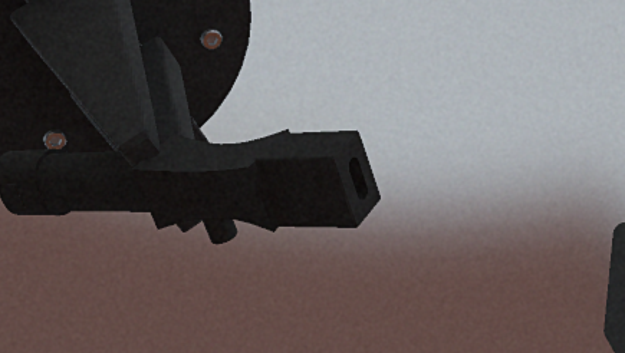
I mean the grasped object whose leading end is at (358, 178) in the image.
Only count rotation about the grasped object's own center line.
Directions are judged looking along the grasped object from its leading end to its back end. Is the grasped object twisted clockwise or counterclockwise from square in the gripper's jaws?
Clockwise

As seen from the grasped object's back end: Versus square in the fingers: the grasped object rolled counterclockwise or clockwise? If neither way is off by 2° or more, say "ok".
Counterclockwise

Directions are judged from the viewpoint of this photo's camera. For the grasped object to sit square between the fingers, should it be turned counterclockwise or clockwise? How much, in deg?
16° counterclockwise

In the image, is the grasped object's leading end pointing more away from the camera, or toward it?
Toward
